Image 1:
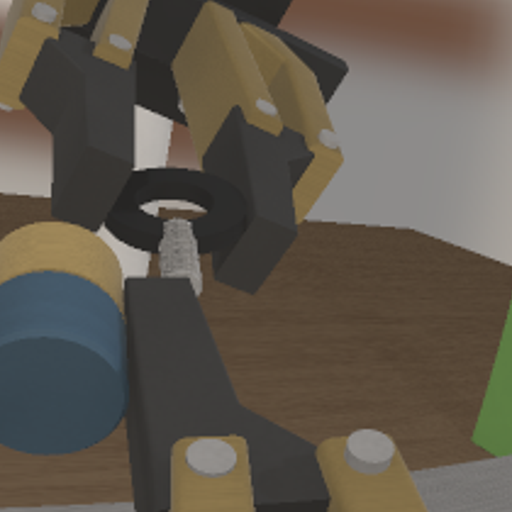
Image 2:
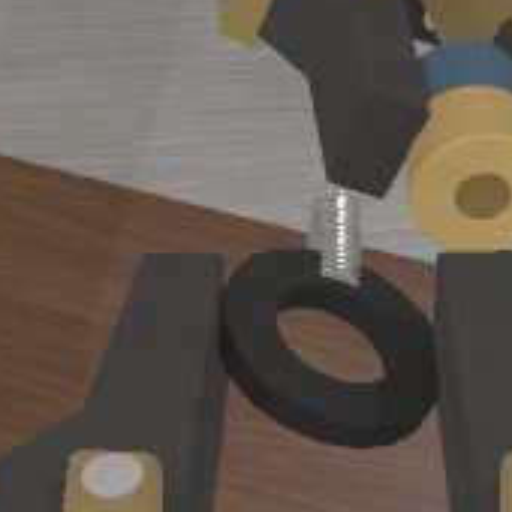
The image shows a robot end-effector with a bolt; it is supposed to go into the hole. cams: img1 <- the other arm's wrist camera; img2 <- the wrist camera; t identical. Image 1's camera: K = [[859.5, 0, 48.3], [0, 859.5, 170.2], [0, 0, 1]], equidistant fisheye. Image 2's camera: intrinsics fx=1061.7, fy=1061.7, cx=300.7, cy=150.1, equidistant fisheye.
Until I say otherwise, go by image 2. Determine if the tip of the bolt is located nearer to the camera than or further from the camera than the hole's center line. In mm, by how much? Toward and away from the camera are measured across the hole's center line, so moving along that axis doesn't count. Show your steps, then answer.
Image 2: tip at (335, 208), hole at (483, 198)
Image 1: tip at (182, 288), hole at (53, 281)
Let g be the gap along the axis, d the offset away from image 2's camera, and s the offset to the right in image 2
s ≈ -17.8 mm
In image 2 it looks -2.2 mm out along the axis: 0.61 g + 0.78 d + 0.09 s = -2.2
In image 1 it looks 0.1 mm out along the axis: 0.55 g - 0.75 d + 0.38 s = 0.1
Solving: g = 5.5 mm, d = -5.1 mm
Answer: 5.1 mm nearer
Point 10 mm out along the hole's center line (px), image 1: (55, 242)
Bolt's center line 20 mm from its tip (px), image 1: (175, 218)
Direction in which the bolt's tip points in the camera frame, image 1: [-0.08, 0.45, -0.89]
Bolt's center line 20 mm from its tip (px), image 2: (331, 324)
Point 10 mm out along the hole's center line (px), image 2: (493, 250)
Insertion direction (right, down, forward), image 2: [0.02, -0.57, 0.82]
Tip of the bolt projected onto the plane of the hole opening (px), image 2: (334, 180)
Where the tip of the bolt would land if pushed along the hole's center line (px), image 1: (185, 310)
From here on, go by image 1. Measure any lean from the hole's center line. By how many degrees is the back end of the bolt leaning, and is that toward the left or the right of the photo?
2°, toward the right.
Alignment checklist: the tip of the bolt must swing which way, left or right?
right
